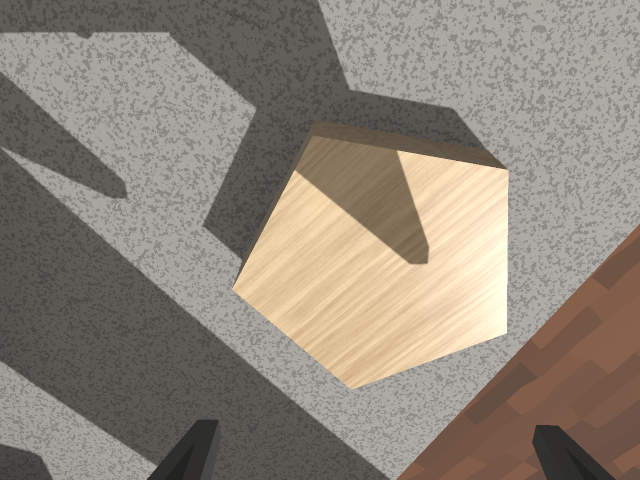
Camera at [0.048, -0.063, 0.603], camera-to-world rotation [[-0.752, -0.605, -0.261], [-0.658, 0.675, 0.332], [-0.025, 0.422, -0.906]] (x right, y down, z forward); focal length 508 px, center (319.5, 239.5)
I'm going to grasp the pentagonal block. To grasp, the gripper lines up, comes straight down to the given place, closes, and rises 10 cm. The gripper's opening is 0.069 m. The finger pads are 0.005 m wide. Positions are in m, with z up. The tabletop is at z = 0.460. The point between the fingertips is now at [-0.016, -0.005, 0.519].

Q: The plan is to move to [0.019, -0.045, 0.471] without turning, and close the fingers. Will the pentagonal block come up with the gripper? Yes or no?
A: No

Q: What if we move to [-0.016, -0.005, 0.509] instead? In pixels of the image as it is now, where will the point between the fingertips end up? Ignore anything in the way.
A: [372, 399]

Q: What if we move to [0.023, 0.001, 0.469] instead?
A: [251, 244]

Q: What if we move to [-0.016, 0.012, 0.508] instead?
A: [324, 435]

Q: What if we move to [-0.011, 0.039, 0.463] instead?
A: [264, 369]

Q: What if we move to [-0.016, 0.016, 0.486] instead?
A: [316, 386]
